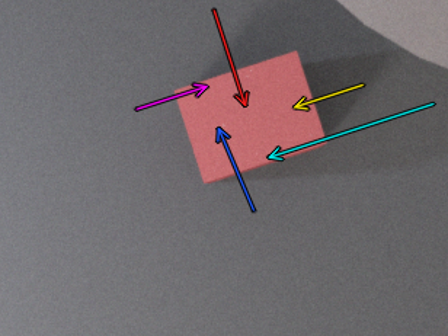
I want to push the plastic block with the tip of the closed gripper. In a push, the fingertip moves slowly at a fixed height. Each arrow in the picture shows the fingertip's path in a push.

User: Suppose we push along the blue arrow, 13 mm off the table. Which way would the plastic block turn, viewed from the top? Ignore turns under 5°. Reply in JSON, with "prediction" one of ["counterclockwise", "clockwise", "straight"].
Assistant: {"prediction": "clockwise"}
